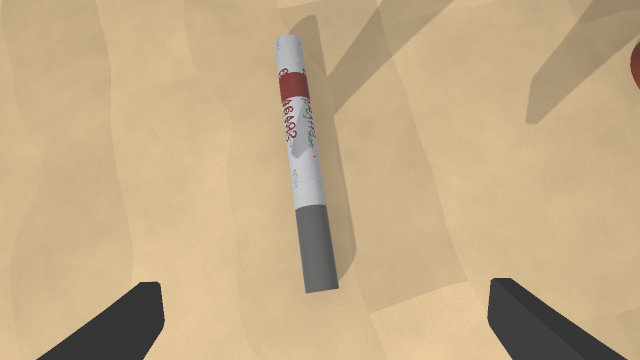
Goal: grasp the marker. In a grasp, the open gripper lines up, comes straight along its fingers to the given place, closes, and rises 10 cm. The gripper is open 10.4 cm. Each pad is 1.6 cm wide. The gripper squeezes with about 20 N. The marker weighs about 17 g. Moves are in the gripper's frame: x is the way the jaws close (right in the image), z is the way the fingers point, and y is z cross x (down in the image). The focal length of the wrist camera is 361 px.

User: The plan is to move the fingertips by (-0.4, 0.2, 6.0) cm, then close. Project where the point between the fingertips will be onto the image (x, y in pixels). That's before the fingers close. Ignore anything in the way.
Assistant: (316, 236)

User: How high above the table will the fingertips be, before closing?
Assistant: 1.1 cm

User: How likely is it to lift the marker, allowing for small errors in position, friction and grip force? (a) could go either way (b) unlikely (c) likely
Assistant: c

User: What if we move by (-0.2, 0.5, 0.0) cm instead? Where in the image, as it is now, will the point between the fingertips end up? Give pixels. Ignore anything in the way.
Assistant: (319, 313)

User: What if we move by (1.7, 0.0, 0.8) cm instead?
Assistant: (375, 288)

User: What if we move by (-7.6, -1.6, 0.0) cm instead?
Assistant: (80, 257)

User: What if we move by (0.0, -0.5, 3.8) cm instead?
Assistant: (324, 241)

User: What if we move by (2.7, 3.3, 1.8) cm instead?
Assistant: (394, 351)

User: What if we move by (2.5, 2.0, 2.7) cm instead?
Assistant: (387, 309)

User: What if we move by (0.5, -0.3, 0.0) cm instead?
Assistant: (340, 291)
